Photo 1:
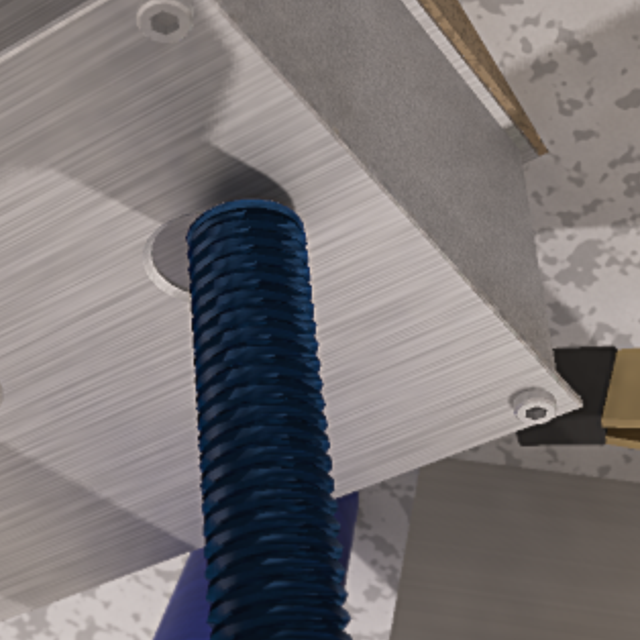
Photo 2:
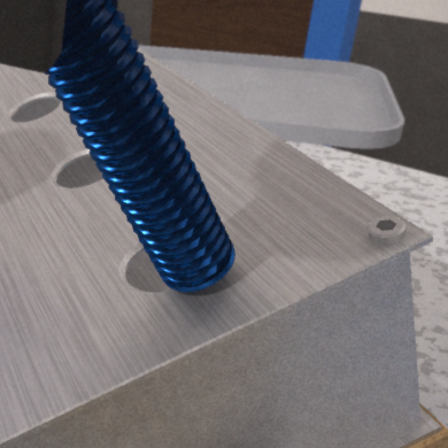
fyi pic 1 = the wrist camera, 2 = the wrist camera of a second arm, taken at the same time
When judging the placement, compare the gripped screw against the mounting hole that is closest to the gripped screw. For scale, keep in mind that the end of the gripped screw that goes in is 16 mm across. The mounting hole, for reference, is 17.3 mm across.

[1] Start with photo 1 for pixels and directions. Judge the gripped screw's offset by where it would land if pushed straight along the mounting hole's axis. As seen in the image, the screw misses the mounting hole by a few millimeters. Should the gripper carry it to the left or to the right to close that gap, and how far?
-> To the left, 4.1 mm
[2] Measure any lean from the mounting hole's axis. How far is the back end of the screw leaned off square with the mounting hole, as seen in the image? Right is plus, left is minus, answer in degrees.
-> 6°
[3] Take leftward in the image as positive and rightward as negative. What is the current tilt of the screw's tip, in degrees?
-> 6°
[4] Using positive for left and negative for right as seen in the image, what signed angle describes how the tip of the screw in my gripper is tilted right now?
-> 6°
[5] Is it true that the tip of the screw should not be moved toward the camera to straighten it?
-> Yes
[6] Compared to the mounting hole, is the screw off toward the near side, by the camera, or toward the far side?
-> Toward the near side, 8.8 mm.
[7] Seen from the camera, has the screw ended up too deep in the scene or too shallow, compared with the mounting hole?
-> Too shallow
